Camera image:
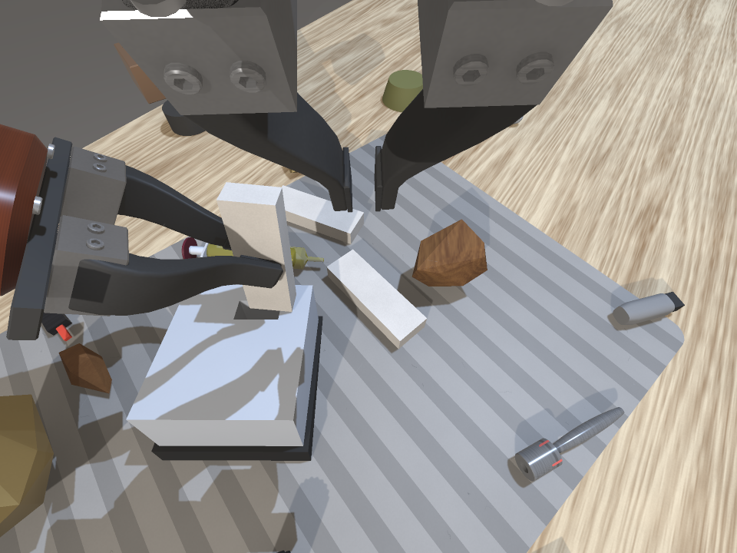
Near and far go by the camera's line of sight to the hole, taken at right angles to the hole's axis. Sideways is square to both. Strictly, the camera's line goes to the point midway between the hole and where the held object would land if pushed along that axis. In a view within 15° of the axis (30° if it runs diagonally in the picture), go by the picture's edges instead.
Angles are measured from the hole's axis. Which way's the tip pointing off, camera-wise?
Away from the camera.

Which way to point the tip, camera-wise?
Toward the camera.

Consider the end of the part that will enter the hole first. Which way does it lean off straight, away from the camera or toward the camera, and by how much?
Away from the camera, 3°

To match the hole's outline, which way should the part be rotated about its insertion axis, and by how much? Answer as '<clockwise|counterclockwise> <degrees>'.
counterclockwise 3

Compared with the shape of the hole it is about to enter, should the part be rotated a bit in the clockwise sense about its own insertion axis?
No

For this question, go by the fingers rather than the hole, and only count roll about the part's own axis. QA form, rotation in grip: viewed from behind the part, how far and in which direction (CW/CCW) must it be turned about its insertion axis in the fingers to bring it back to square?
29° CCW

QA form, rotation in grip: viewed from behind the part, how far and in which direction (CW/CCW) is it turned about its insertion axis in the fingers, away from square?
29° CW

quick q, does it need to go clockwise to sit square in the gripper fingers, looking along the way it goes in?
no

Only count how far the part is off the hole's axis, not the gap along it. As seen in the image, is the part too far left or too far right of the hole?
Too far right

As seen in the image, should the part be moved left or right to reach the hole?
Left

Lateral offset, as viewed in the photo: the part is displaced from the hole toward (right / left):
Right

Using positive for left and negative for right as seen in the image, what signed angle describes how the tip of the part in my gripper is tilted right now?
3°

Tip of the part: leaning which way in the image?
Left
